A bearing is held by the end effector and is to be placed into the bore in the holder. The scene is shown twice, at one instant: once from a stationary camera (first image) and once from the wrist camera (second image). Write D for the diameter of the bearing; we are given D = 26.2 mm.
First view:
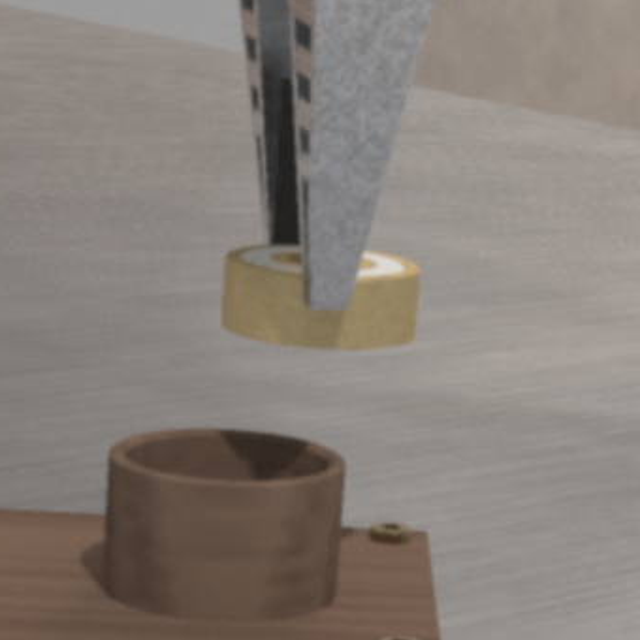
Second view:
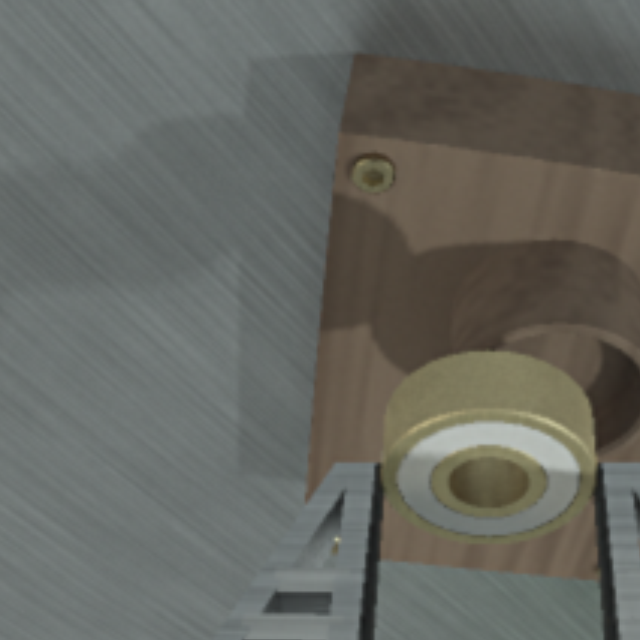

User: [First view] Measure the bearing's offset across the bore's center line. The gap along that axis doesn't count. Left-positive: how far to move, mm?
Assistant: 10.9 mm

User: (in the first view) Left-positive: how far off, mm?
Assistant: -10.9 mm

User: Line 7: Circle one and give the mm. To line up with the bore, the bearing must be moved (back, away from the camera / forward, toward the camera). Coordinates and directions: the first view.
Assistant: Forward, toward the camera, 11.6 mm
